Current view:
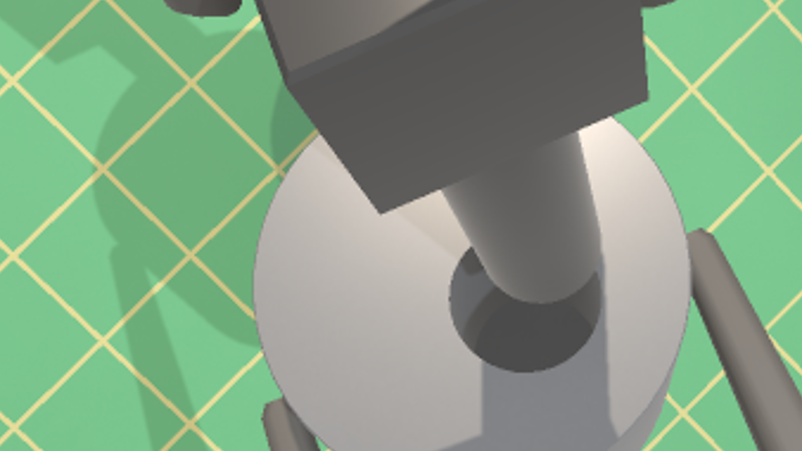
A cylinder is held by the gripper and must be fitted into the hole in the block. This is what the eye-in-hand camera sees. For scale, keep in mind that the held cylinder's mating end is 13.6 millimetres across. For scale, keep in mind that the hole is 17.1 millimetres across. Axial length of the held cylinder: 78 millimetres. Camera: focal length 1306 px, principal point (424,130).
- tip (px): (540,243)

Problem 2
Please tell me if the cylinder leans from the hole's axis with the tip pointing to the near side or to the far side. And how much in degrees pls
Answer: near side, 0.5°

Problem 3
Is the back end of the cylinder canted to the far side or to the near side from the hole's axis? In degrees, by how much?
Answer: far side, 0.5°
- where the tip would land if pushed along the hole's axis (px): (541,251)
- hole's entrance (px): (524,296)
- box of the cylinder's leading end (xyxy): [480, 185, 601, 303]
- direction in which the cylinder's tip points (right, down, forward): [0.19, 0.36, 0.92]
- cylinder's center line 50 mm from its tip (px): (470,61)

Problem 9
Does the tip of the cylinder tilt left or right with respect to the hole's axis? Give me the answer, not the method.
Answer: right

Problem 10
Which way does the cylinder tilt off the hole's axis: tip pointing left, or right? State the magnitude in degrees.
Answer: right, 3.9°

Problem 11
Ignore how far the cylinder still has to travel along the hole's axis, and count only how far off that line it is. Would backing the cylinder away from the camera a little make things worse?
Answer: Yes

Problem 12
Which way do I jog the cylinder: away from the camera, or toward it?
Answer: toward
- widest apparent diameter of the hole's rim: 153 px
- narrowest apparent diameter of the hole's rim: 148 px
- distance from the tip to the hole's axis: 6 mm
